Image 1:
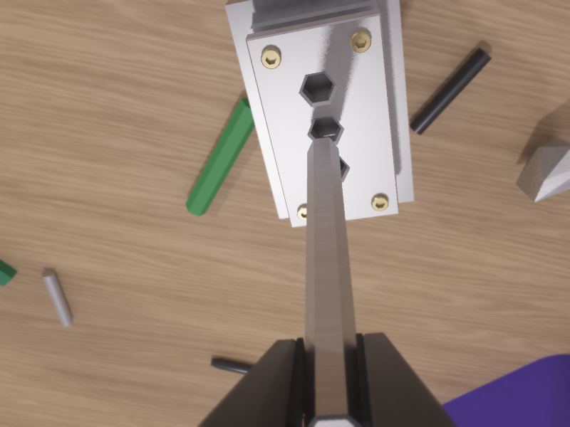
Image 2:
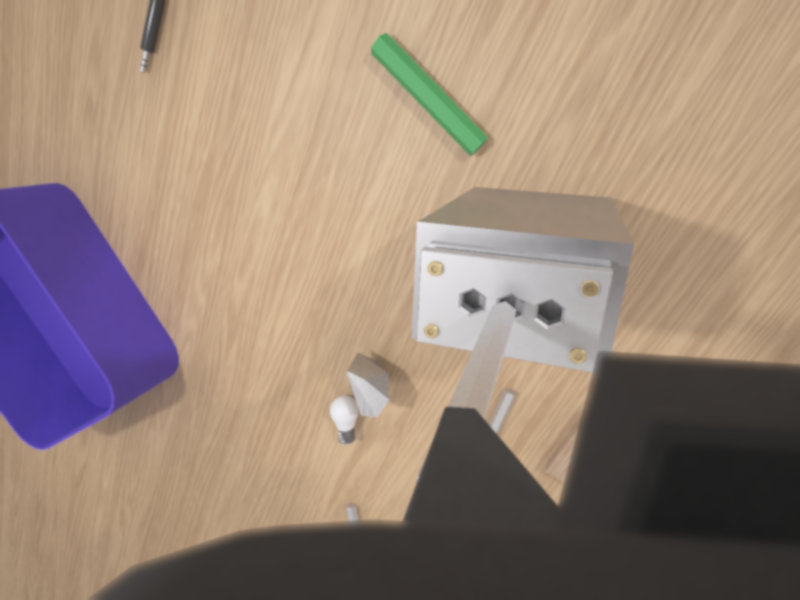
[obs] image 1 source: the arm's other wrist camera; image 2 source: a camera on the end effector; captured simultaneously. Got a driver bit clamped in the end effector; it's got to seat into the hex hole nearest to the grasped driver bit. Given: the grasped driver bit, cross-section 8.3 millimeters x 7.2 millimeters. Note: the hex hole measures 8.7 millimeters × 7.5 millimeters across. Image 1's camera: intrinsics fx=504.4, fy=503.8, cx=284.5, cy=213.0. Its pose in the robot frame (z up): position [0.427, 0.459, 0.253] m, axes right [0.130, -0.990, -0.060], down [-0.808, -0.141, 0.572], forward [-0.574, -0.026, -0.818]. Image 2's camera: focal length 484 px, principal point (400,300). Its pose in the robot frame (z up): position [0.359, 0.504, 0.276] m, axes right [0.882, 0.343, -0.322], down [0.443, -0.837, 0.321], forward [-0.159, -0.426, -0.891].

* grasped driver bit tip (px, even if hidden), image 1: (322,149)
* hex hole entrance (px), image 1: (325,131)
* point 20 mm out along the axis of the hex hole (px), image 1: (326,168)
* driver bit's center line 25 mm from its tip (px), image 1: (324,201)
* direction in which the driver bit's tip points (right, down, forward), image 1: [0.04, -0.57, 0.82]
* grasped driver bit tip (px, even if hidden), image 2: (503,313)
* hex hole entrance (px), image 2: (509,308)
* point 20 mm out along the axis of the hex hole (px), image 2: (501,331)
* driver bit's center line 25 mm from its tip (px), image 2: (490,347)
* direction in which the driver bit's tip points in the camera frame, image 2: [0.32, -0.34, 0.88]
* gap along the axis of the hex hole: 0.0078 m
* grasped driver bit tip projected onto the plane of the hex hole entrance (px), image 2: (506,304)
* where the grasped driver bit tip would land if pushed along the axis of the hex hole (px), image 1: (322,136)
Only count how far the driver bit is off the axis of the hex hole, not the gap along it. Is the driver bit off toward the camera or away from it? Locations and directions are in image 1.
away
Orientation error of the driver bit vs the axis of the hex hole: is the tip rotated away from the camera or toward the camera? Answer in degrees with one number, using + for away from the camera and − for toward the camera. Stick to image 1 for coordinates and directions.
0
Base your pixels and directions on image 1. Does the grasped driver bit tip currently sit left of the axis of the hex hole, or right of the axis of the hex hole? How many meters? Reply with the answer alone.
0.0008 m left
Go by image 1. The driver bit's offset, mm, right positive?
-0.8 mm
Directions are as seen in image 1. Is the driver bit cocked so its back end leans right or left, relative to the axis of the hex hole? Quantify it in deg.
1° right
